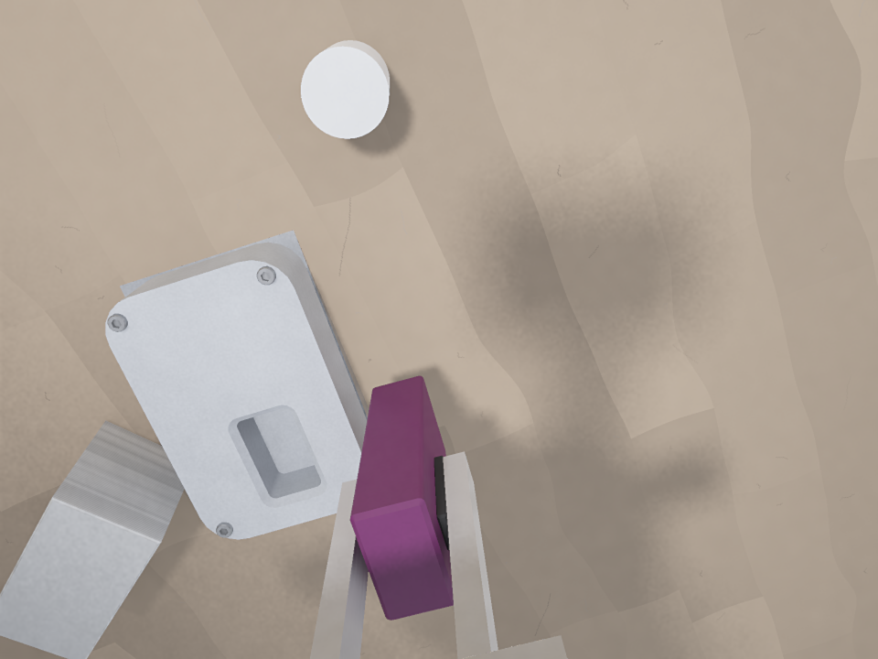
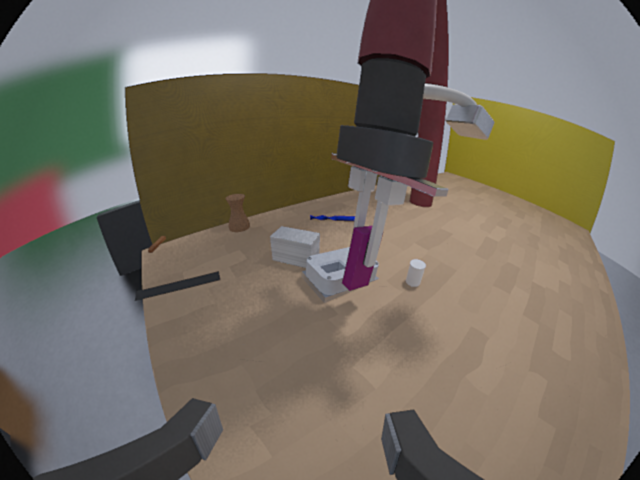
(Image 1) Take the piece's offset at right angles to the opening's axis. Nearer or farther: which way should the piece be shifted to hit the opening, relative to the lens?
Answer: Farther
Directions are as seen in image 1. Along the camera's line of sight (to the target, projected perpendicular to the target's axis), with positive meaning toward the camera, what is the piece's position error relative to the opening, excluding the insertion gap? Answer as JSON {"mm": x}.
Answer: {"mm": 20.4}
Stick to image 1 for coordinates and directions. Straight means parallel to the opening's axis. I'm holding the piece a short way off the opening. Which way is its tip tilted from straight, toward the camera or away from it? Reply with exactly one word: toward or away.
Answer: away
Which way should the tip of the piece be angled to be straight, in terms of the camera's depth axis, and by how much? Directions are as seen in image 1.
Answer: Toward the camera, 2°
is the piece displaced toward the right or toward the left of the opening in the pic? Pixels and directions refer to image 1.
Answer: toward the right
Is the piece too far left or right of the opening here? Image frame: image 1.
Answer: right
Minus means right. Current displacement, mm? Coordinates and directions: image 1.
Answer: -34.8 mm
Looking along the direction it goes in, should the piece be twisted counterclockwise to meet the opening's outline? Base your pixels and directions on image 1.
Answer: Yes.
